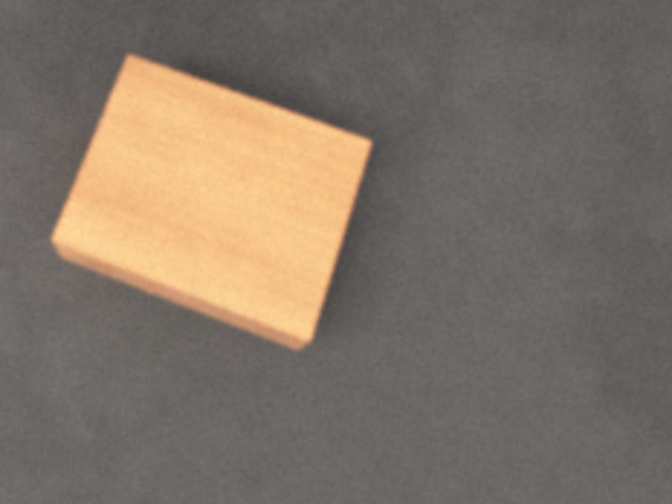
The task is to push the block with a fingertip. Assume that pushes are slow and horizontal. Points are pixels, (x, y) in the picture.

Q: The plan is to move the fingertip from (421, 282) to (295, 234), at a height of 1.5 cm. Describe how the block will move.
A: It slides along with almost no turn.
